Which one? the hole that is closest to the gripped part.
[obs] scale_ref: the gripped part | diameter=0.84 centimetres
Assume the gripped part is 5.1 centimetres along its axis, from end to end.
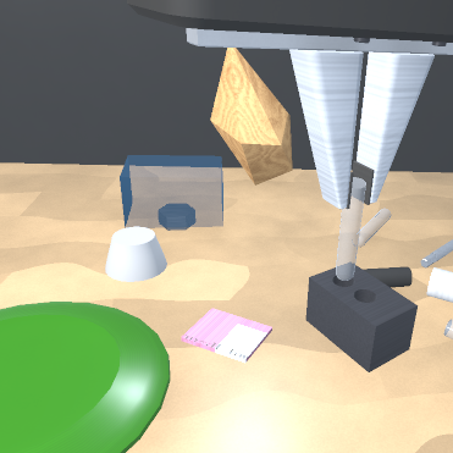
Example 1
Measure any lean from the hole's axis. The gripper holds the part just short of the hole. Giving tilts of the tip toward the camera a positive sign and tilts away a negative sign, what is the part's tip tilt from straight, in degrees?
-10.5°
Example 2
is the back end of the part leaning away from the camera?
no
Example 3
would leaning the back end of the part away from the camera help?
yes
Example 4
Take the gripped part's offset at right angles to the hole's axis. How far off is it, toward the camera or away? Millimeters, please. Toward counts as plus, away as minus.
+3 mm
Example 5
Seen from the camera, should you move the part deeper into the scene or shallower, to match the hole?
Deeper
